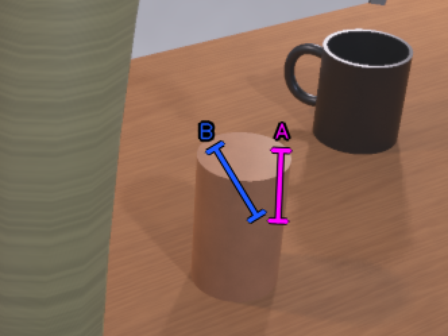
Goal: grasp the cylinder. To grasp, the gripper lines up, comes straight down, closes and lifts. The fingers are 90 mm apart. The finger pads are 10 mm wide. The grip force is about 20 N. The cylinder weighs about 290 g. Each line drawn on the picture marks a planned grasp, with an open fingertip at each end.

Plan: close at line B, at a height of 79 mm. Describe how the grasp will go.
It's held firmly, and lifts cleanly.
